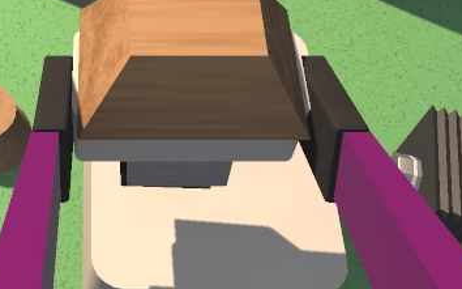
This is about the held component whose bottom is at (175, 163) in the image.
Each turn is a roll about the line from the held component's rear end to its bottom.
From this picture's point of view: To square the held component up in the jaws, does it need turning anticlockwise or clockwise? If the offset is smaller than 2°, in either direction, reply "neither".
neither
